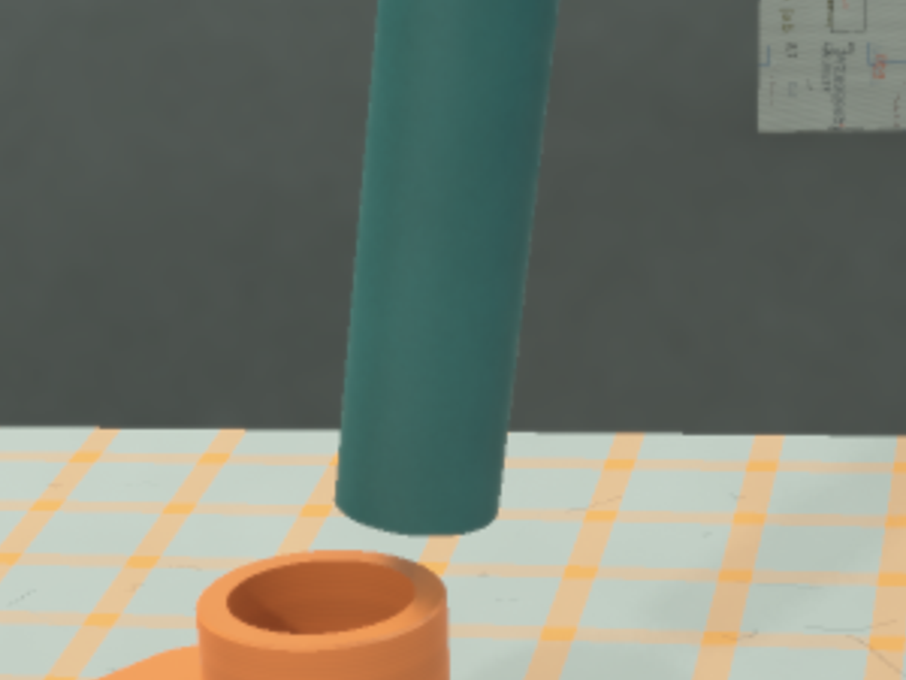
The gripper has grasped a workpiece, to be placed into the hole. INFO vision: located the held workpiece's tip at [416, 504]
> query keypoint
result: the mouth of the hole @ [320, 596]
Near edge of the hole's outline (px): [321, 634]
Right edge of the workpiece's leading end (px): [498, 509]
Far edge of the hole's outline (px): [320, 560]
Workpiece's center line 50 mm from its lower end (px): [462, 52]
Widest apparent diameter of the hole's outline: 189 px
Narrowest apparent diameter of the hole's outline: 73 px
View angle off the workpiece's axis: 68.0°
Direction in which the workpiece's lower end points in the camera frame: [-0.05, 0.86, 0.50]
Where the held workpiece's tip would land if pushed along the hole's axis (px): [418, 565]
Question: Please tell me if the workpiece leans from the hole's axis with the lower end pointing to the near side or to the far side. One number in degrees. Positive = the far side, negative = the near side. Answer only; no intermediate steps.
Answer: 1.3
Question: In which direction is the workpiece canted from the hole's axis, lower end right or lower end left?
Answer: Left
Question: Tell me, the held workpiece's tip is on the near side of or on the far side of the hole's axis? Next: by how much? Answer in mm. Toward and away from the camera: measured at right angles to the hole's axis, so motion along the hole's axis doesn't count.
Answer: Far side, 7.1 mm
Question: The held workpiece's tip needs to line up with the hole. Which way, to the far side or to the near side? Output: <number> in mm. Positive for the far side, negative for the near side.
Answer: -7.1
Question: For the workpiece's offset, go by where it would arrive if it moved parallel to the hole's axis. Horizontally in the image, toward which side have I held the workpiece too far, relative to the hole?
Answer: The right.
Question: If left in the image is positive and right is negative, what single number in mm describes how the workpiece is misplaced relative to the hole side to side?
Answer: -11.1 mm
